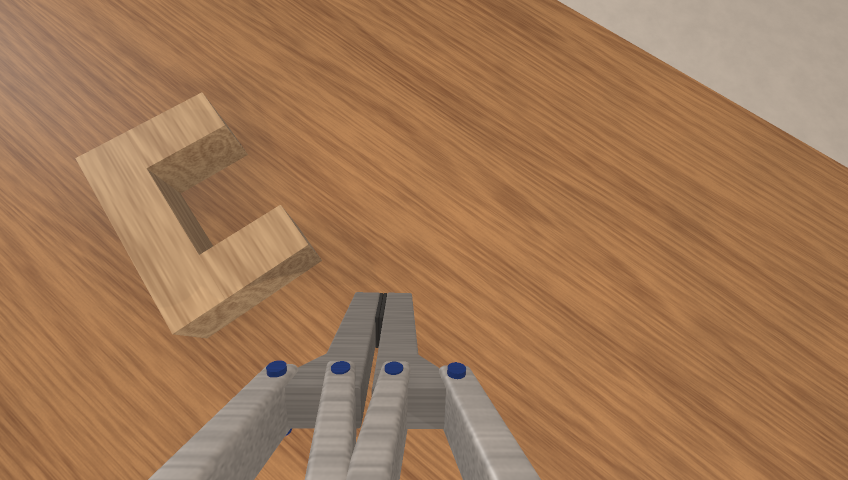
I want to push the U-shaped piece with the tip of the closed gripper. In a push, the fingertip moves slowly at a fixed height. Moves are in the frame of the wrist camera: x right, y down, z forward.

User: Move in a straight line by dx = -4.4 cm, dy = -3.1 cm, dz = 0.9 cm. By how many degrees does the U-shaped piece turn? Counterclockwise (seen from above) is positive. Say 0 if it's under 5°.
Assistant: 11

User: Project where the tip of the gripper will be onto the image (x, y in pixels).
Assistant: (274, 223)

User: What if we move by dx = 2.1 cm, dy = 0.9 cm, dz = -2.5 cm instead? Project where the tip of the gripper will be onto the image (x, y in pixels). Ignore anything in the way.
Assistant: (443, 349)

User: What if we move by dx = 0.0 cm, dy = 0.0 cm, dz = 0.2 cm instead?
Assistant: (384, 305)
